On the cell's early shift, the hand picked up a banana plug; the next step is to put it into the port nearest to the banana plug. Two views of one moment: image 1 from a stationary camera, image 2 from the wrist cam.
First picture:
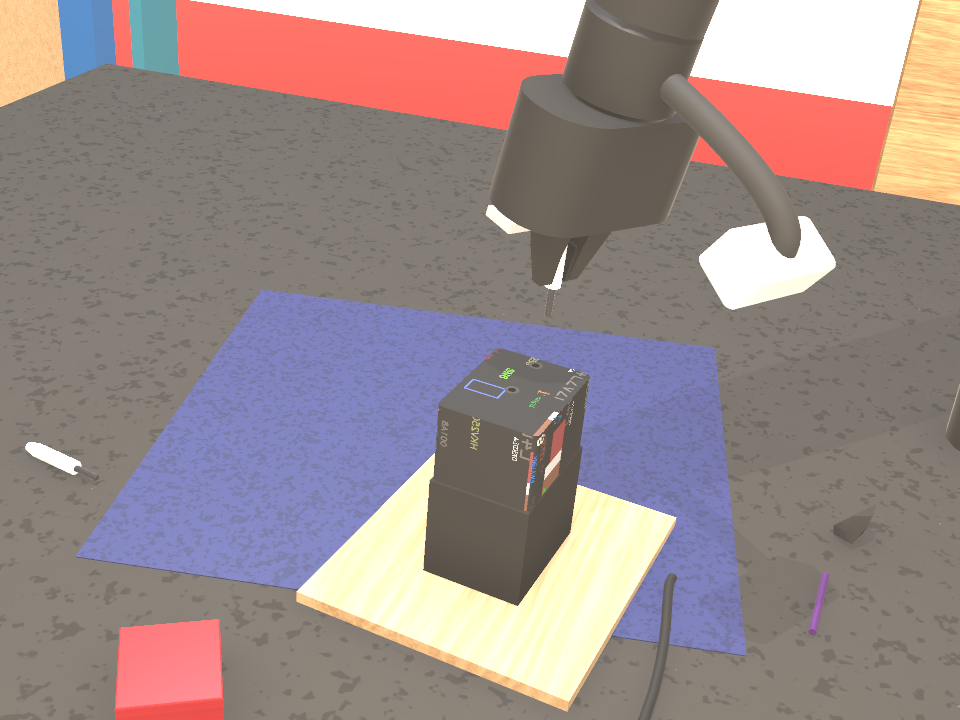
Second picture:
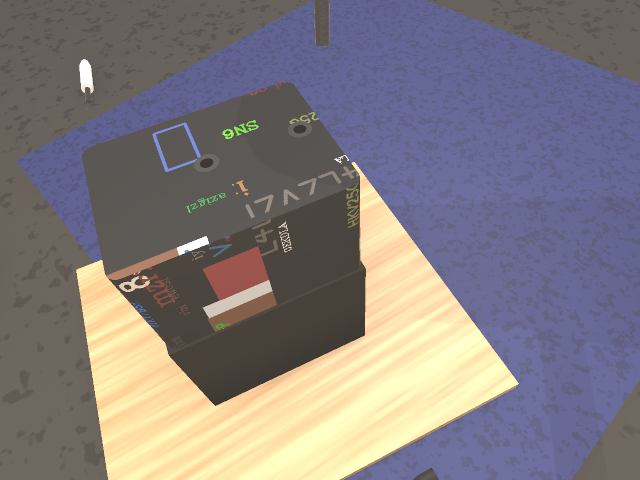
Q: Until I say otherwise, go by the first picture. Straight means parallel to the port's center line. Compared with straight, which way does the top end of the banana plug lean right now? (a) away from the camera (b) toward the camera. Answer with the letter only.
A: a
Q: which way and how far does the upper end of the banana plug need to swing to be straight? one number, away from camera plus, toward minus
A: -2°
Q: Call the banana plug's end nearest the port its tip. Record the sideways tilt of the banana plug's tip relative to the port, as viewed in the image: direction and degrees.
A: Left, 2°
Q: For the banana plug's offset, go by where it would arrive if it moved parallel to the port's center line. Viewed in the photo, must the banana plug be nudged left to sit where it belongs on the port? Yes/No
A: Yes
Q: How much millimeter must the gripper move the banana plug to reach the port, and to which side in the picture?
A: 3 mm to the left
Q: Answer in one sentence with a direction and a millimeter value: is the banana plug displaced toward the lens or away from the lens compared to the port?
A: It is displaced 10 mm away from the lens.
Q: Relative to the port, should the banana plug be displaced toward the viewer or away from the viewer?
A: Toward the viewer
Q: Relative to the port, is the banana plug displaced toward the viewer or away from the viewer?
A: Away from the viewer
